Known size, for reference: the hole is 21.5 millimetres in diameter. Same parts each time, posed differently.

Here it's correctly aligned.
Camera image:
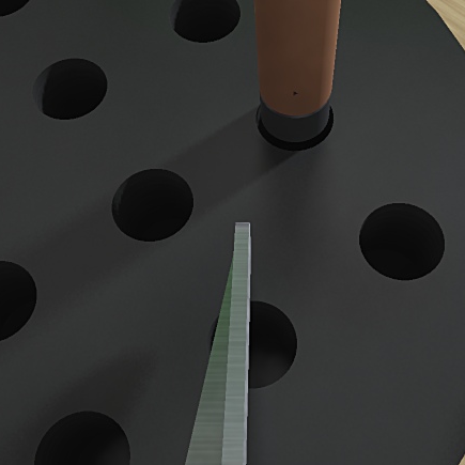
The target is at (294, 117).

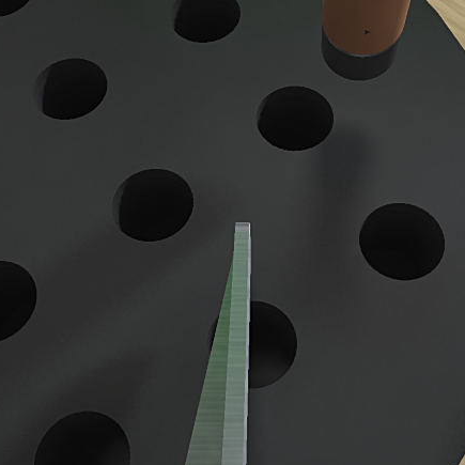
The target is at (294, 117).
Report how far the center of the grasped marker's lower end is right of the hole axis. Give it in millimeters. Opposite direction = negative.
+15.0
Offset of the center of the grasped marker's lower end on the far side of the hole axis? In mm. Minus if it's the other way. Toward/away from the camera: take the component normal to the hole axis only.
+6.2
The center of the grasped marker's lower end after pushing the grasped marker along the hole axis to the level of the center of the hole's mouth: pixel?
(350, 103)

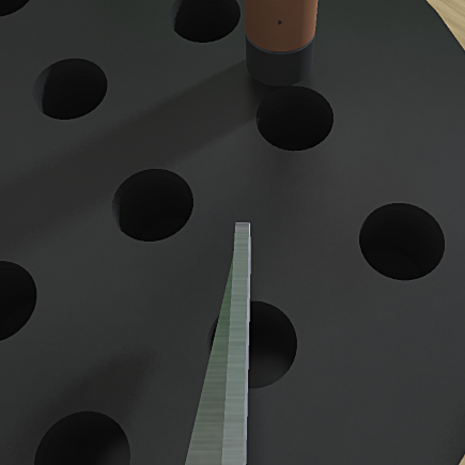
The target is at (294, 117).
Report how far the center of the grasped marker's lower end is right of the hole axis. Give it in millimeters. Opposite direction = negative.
-4.4
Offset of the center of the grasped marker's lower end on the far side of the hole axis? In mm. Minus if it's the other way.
+15.8
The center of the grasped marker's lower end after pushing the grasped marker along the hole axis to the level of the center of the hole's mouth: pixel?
(279, 71)
